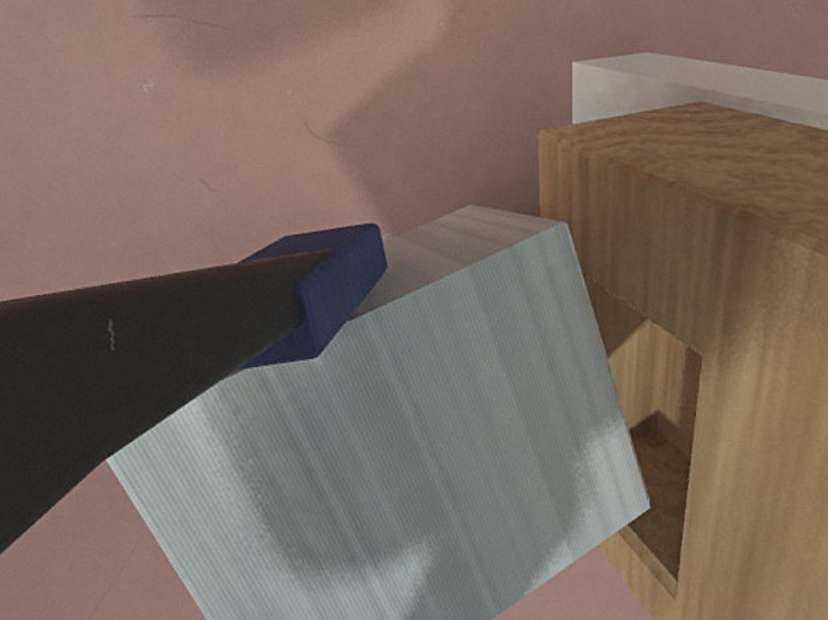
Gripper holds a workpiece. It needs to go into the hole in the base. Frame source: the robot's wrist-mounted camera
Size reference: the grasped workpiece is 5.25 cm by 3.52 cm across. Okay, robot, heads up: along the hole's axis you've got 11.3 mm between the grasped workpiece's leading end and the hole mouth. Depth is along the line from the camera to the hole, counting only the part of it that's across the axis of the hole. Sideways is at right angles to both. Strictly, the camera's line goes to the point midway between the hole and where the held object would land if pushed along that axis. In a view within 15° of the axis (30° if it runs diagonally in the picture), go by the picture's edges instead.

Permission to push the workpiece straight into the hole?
Not yet. Tilt the workpiece's back end 8.4 degrees up in the image and 5.3 degrees toward the camera, pivoting on its leading end. Turn it 13.5 degrees clockwise, as seen from its back end. Shift the workpiece 18.1 mm down in the image and 11.8 mm away from the camera. Then guide it straight in.

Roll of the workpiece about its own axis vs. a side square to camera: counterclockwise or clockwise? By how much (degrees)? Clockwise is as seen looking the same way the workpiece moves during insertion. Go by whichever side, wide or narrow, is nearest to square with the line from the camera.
Clockwise, 28.2 degrees
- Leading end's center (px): (558, 344)
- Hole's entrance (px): (617, 425)
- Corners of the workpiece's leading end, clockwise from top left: (477, 207), (567, 224), (649, 498), (552, 423)
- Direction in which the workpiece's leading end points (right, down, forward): [0.84, -0.40, 0.35]
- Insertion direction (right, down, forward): [0.88, -0.24, 0.41]
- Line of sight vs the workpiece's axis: 69.2 degrees
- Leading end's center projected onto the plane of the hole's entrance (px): (609, 326)
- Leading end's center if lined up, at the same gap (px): (569, 446)
